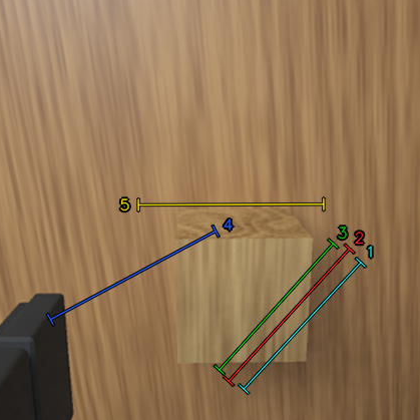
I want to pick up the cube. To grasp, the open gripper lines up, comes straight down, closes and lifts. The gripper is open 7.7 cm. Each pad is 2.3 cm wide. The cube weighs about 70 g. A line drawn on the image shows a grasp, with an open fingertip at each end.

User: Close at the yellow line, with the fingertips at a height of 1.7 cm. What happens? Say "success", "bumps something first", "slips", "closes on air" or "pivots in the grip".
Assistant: success
